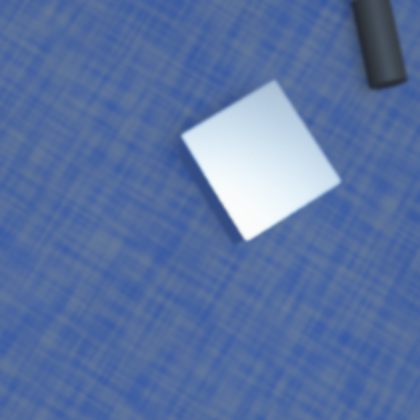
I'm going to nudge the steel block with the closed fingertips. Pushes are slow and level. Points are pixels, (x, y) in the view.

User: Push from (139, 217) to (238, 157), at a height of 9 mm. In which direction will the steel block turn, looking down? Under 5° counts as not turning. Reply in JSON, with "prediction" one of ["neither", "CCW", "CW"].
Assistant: {"prediction": "CW"}

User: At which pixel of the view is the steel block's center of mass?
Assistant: (252, 168)
